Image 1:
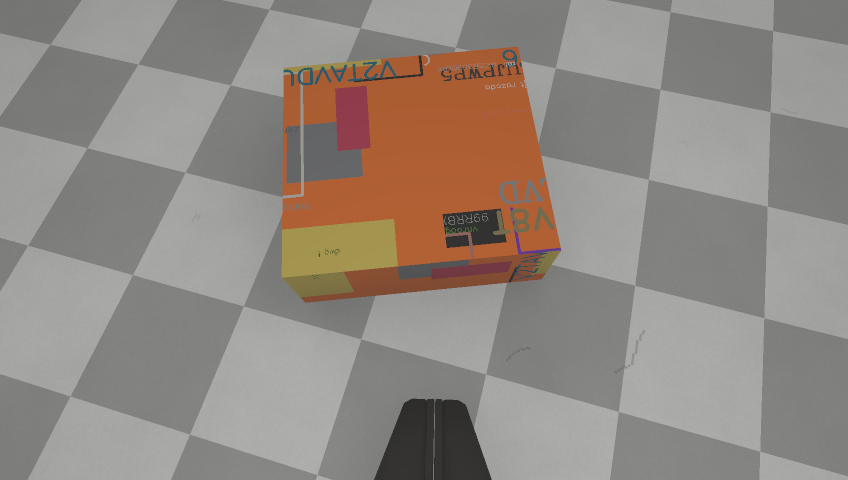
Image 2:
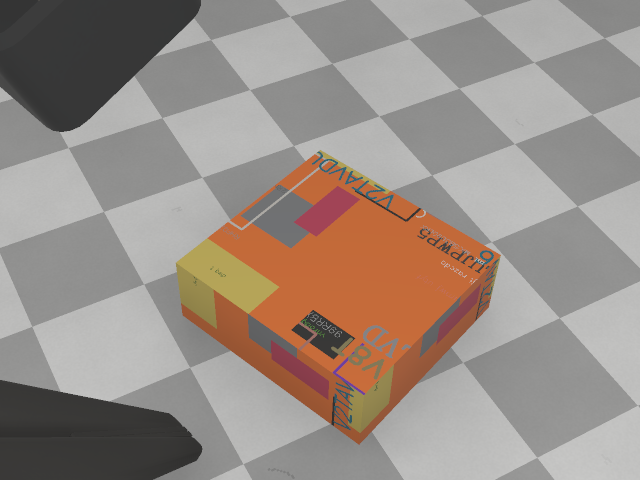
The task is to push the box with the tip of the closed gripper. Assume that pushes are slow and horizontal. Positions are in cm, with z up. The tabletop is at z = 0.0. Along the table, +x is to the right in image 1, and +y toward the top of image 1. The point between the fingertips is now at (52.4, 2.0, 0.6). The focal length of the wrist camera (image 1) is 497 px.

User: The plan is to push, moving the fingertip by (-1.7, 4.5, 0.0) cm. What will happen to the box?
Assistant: It slides, and turns clockwise by about 15° (seen from above).
